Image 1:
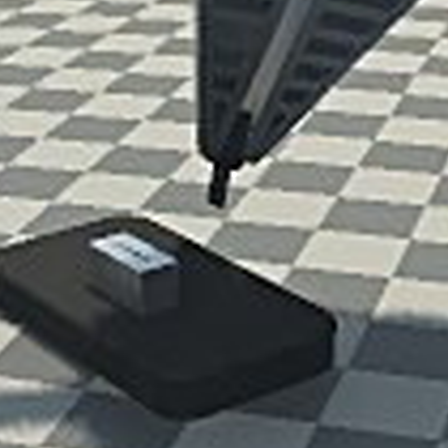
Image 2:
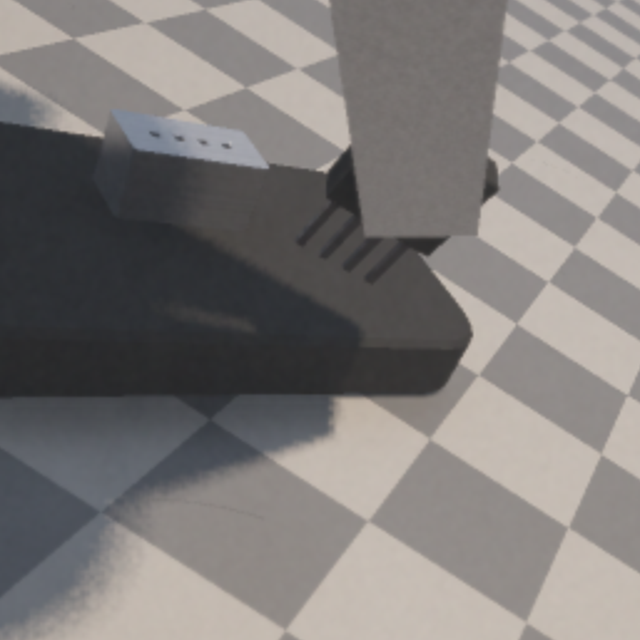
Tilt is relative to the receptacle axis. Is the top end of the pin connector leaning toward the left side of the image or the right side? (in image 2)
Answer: Right side
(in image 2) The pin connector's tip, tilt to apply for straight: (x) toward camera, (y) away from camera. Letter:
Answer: x
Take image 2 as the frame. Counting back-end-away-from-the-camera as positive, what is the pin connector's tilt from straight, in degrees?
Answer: -12 degrees
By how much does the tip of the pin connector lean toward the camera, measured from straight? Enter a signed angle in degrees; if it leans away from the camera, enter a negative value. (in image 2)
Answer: -12°
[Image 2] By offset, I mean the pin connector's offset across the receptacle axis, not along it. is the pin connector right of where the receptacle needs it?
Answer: yes
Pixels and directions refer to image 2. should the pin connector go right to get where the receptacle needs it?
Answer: no
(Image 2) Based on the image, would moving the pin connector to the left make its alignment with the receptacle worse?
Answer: No
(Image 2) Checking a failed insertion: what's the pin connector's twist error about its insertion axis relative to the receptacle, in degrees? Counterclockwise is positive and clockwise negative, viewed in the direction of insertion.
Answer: -23°
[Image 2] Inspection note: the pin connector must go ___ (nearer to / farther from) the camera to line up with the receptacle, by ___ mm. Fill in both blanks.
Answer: Farther from, 18 mm
